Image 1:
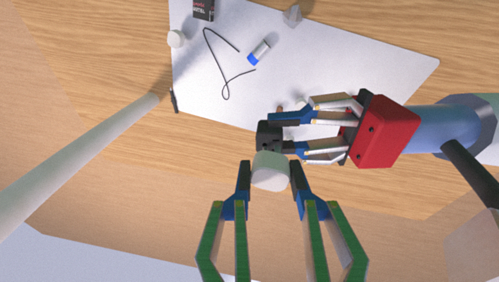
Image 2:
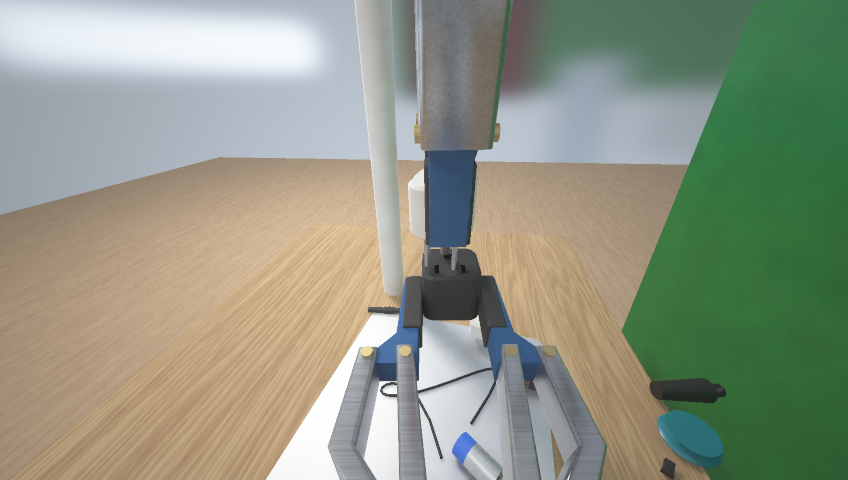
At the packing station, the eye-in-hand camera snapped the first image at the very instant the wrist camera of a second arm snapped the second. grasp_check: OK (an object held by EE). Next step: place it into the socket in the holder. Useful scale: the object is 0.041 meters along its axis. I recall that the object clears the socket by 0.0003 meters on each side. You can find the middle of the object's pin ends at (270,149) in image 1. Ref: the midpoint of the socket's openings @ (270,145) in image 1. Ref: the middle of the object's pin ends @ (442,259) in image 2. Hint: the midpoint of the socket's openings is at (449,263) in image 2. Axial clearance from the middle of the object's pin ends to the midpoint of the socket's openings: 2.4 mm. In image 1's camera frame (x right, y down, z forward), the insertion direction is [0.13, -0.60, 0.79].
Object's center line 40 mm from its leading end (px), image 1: (269,179)
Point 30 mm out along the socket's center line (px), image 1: (269,166)
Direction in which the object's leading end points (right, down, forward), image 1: [0.12, -0.60, 0.79]
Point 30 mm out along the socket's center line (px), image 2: (451,206)
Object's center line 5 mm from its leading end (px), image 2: (443,250)
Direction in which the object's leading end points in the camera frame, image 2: [0.02, 0.87, 0.49]
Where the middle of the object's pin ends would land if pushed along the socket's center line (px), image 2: (442,263)
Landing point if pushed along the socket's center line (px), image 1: (270,147)
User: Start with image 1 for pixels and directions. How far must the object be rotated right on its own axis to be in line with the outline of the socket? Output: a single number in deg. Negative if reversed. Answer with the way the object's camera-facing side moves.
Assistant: -14
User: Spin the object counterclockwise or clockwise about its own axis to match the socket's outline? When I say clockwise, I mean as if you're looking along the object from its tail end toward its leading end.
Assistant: Counterclockwise
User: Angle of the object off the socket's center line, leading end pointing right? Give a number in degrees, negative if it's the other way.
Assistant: 0
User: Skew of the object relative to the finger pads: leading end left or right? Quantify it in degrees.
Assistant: Right, 5°
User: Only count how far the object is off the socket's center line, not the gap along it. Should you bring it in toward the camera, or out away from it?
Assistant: In toward the camera
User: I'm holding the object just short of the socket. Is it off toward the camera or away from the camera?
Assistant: It's off away from the camera.
